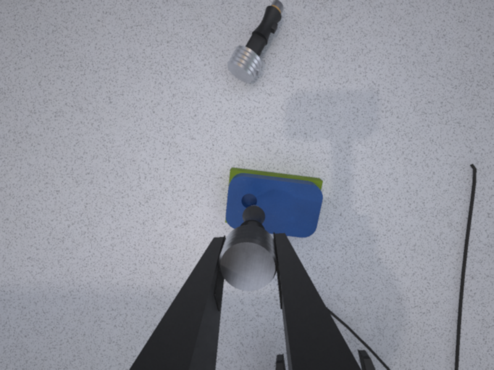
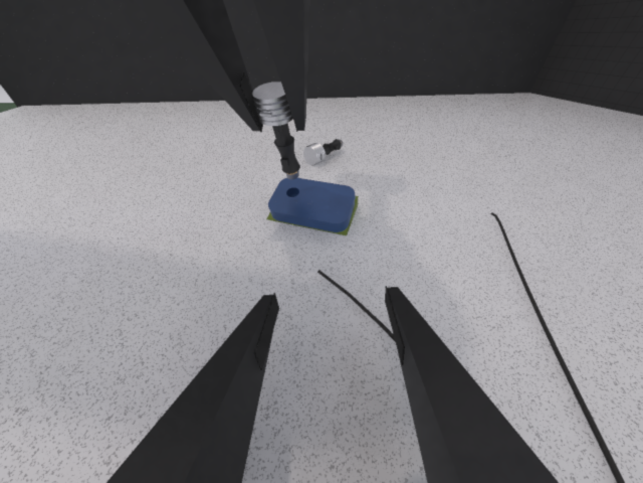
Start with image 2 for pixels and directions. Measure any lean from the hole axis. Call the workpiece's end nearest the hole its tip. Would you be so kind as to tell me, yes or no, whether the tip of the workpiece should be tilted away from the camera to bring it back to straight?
Yes

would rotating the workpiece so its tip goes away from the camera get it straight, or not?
yes

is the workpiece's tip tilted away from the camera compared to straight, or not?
no

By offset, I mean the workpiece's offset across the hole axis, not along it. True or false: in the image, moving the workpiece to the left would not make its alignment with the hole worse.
True

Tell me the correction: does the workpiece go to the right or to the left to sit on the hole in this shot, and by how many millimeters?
To the left, 3.9 millimeters

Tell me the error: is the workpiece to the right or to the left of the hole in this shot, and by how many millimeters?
To the right, 3.9 millimeters

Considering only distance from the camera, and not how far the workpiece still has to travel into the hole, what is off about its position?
It is too close to the camera

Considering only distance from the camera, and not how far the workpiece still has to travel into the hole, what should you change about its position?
Move it farther from the camera
